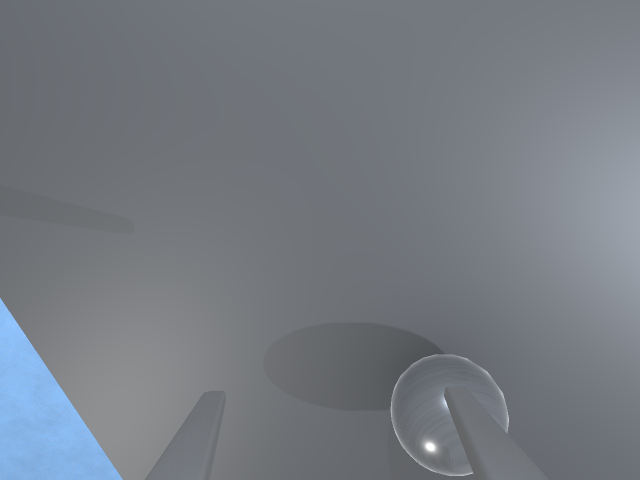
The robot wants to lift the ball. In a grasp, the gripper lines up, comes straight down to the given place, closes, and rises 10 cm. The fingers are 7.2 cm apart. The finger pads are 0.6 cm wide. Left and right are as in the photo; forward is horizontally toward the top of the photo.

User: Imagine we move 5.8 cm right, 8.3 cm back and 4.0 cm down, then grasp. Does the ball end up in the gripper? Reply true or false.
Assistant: false

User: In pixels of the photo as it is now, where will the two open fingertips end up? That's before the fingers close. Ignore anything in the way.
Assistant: (373, 467) and (518, 463)
